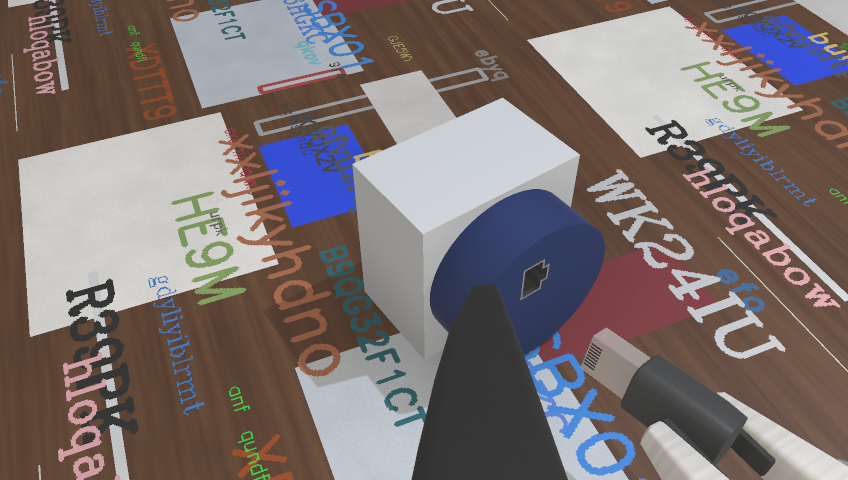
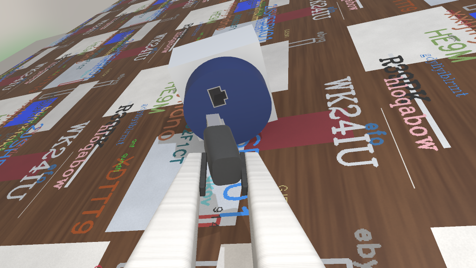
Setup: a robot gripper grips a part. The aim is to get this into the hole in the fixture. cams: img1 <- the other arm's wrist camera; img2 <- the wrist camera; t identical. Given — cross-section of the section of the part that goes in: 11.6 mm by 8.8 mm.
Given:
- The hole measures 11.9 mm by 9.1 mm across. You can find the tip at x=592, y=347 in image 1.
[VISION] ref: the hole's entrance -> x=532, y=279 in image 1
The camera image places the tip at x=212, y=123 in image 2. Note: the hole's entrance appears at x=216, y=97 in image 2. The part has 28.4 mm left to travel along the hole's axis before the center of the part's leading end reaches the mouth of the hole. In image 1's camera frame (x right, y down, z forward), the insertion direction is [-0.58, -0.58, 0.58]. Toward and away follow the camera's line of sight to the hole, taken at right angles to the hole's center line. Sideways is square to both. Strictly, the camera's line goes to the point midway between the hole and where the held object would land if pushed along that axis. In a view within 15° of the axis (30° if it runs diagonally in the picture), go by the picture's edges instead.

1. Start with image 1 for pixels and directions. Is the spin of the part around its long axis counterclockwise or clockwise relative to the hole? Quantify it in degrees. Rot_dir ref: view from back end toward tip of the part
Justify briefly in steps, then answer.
Across its tip, its midline runs from x=586, y=363 to x=599, y=331
Matched to the hole, that would run from x=590, y=360 to x=595, y=334
So it's rolled about 17° clockwise
=> 17° clockwise
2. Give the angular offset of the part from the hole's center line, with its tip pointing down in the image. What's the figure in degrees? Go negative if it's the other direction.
7
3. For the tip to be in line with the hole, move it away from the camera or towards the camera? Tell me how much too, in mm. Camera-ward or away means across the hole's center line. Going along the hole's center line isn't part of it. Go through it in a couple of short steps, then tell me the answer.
Image 1: tip at x=592, y=347, hole at x=532, y=279
Image 2: tip at x=212, y=123, hole at x=216, y=97
Let g be the gap along the axis, d the offset away from image 1's camera, and s the offset downward in image 1
s ≈ 2.4 mm
In image 1 it looks 24.4 mm out along the axis: 0.89 g + 0.46 d = 24.4
In image 2 it looks -2.9 mm across the axis (right is positive): 0.74 d - 0.67 s = -2.9
Solving: g = 28.3 mm, d = -1.7 mm
=> 1.7 mm away
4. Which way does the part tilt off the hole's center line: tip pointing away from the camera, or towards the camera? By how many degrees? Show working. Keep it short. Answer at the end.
Tip at x=592, y=347
30 mm back along its center line: x=688, y=415
If it were straight, that would be at x=677, y=426
The difference has a component of 2.0 px away from the camera
At about 0.97 px/mm, that's 2.0 / 0.97 = 2.1 mm
Its back end leans asin(2.1 / 30) = 4° that way, so its tip points towards the camera
=> 4° towards
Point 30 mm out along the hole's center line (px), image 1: x=604, y=346
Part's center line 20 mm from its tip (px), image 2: x=218, y=144
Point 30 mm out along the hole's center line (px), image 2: x=218, y=124
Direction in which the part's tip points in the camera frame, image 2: [-0.22, -0.52, 0.83]
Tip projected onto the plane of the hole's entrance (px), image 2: x=212, y=98
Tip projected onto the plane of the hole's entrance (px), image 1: x=524, y=283
